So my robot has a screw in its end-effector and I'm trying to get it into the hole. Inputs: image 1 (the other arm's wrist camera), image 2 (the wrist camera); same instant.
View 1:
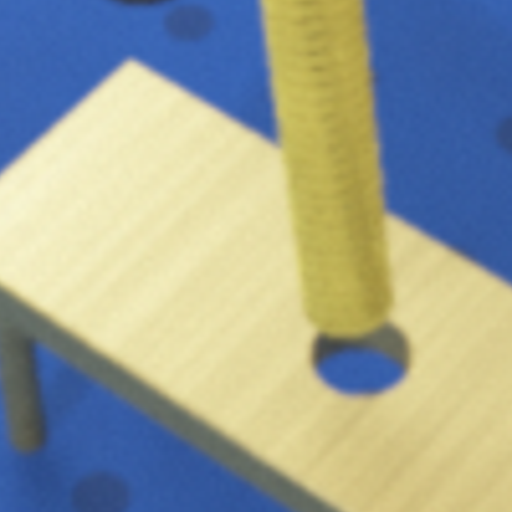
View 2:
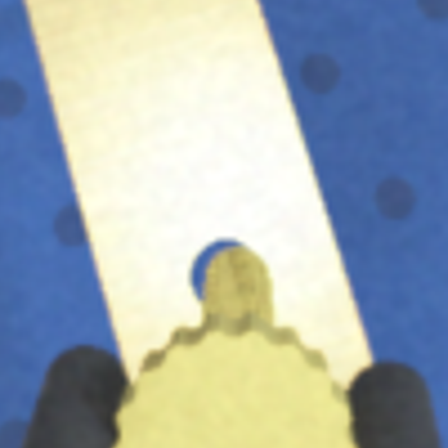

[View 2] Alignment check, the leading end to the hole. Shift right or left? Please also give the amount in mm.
left, 2 mm
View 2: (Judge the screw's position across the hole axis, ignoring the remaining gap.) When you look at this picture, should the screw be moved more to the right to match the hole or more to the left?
left
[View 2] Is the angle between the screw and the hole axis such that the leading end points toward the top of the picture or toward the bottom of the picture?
up
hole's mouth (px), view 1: (361, 354)
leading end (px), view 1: (348, 307)
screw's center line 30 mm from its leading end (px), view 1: (322, 86)
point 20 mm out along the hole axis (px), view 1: (365, 240)
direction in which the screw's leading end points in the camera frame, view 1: [0.08, 0.74, 0.67]
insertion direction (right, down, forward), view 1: [-0.03, 0.62, 0.78]
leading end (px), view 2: (239, 280)
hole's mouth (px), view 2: (226, 276)
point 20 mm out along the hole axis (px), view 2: (224, 284)
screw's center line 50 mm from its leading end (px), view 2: (235, 399)
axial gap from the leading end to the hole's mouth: 10 mm
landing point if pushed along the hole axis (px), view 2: (239, 276)
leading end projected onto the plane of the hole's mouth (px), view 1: (346, 363)
